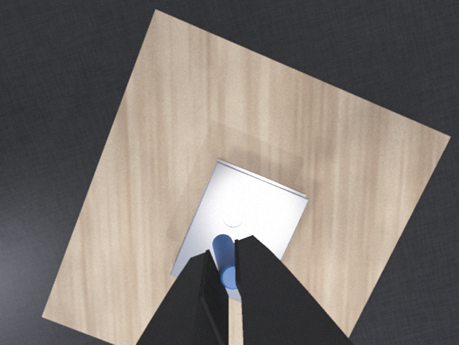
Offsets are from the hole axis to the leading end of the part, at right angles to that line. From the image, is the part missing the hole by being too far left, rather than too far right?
Yes
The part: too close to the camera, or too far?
Too far
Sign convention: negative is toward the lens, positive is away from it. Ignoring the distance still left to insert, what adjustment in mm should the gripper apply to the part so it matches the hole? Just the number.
-1.3
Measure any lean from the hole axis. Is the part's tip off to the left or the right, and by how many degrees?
The left, 6.5°
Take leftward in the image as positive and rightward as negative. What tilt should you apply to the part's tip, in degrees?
-6.5°
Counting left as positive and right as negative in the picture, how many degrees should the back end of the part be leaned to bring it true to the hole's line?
6.5°
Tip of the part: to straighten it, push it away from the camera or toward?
Toward
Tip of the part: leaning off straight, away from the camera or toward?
Away
